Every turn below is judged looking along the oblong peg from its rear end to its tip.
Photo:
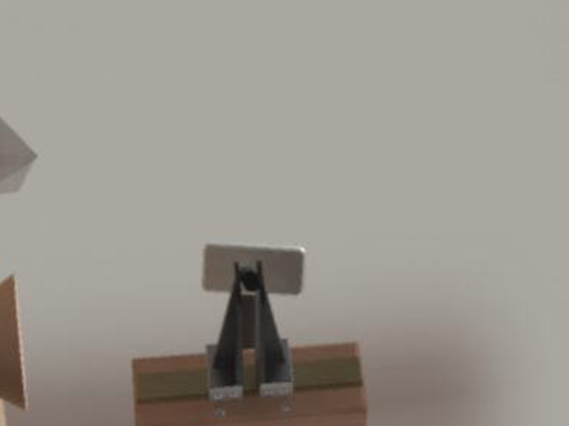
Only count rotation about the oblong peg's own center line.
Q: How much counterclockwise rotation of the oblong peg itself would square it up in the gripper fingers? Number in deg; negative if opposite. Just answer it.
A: +17
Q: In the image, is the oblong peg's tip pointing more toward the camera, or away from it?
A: Toward
